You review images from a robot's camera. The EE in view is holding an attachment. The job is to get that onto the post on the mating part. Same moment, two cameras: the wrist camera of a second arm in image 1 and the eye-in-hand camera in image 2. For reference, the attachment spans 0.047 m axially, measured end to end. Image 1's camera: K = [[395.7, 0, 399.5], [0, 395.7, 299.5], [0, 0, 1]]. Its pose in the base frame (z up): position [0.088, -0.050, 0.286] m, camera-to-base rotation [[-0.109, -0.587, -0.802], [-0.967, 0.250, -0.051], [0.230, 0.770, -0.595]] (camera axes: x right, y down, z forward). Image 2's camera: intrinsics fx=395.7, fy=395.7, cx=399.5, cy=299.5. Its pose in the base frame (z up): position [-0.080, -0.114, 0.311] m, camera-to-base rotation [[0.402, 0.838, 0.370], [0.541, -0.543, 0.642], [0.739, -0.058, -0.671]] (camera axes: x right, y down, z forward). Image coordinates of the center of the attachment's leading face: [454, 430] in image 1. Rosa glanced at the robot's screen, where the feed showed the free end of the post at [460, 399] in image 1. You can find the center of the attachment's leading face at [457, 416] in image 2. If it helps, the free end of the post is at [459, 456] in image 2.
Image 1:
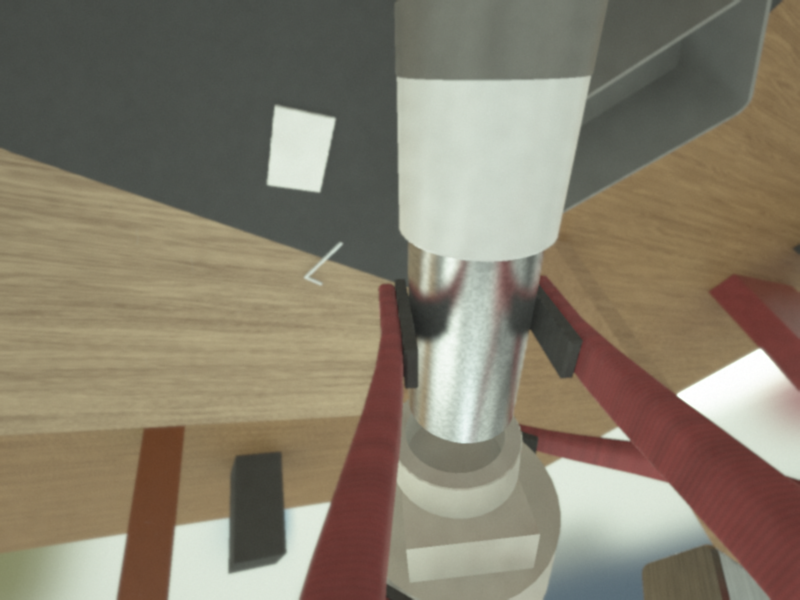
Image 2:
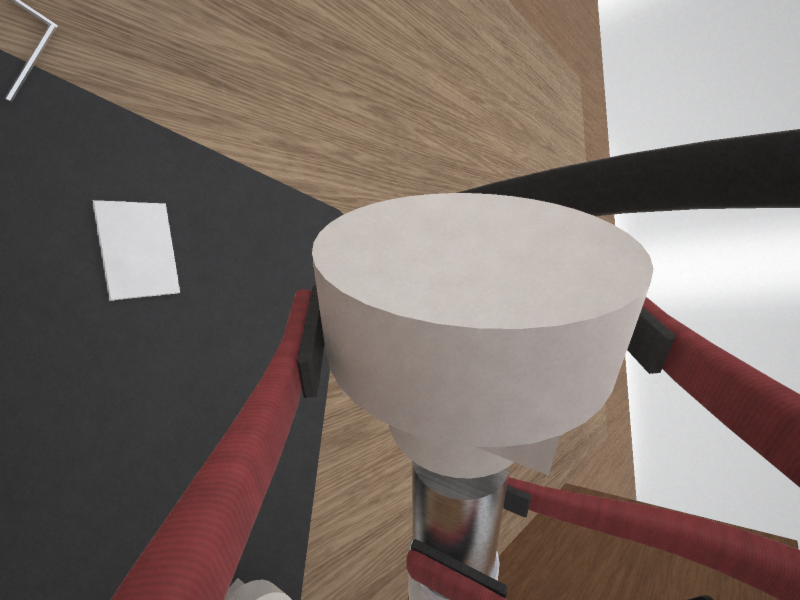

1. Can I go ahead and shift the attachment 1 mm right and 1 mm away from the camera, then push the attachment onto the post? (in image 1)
Not yet. That move goes the wrong way. Tilt the attachment's back end 3 degrees left, pivoting on its leading end. Shift the attachment 1 mm right and 1 mm toward the camera. Then guide it straight on.
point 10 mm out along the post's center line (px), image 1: [457, 428]
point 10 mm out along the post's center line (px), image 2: [461, 427]
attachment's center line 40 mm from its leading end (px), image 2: [469, 269]
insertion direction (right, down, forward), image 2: [0.02, 0.89, 0.46]
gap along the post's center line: 12 mm
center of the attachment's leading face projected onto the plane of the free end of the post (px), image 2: [455, 452]
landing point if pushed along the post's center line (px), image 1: [457, 395]
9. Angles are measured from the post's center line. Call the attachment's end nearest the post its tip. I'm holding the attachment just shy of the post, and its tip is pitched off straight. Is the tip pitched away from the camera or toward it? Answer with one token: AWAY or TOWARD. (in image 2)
AWAY
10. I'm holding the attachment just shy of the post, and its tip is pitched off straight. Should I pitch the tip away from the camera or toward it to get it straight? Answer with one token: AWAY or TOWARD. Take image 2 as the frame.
TOWARD
